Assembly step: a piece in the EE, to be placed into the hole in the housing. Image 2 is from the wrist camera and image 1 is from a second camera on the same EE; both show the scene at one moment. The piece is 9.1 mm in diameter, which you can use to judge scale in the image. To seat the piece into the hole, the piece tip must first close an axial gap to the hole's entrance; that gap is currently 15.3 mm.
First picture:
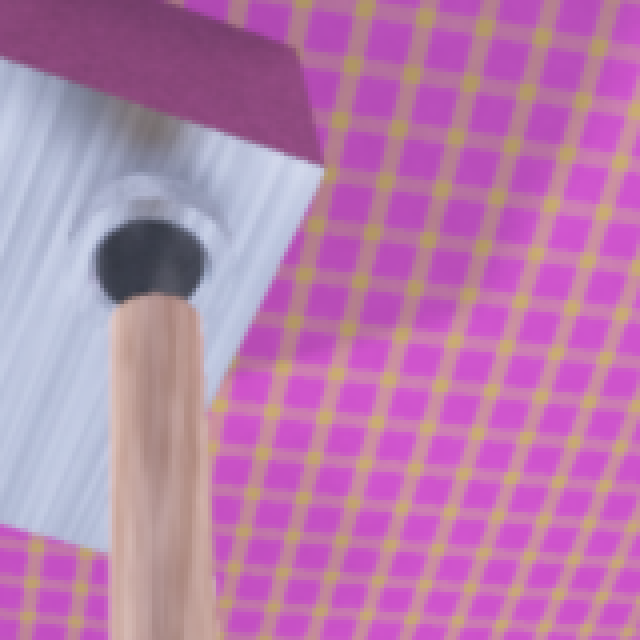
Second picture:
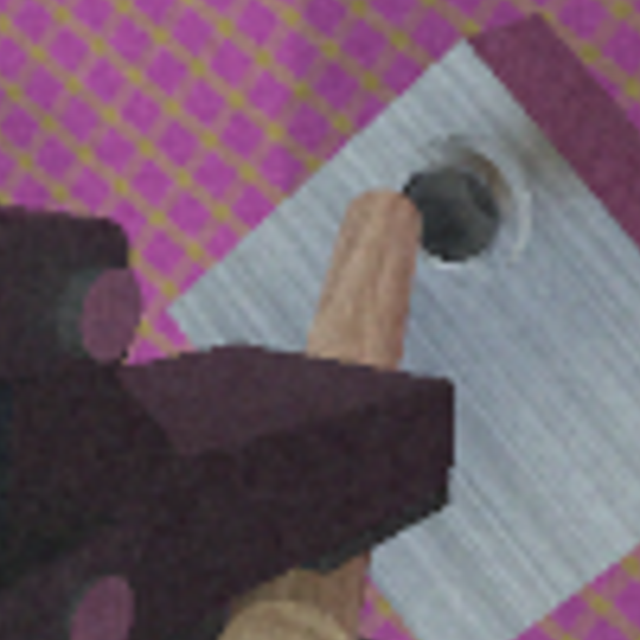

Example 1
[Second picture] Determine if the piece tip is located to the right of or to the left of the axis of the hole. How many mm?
Left, 2.7 mm
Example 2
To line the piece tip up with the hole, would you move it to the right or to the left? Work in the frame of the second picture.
Right
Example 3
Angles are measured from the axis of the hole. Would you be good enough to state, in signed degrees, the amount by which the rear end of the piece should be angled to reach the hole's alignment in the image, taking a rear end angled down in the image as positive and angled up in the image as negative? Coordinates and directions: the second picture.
-7.5°
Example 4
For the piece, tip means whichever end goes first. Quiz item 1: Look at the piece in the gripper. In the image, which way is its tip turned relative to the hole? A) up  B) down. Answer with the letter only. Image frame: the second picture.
A
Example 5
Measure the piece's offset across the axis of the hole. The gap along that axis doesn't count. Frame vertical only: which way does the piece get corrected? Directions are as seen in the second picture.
Toward the bottom
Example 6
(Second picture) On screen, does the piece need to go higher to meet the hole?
No
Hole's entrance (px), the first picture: [149, 272]
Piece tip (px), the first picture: [156, 324]
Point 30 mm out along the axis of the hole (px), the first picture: [149, 444]
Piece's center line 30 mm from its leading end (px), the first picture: [163, 599]
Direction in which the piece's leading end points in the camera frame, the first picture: [-0.02, -0.76, 0.65]
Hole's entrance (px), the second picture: [448, 216]
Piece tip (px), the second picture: [381, 225]
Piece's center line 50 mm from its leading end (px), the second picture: [333, 442]
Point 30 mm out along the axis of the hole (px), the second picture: [353, 278]
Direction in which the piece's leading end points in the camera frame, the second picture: [0.04, -0.18, 0.98]
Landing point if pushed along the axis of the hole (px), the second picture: [427, 198]
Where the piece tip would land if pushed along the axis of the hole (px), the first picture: [155, 244]
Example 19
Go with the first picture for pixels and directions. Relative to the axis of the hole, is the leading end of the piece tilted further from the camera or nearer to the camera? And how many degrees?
Nearer, 18.6°
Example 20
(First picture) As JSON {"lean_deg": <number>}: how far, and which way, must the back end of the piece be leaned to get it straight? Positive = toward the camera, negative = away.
{"lean_deg": 18.6}
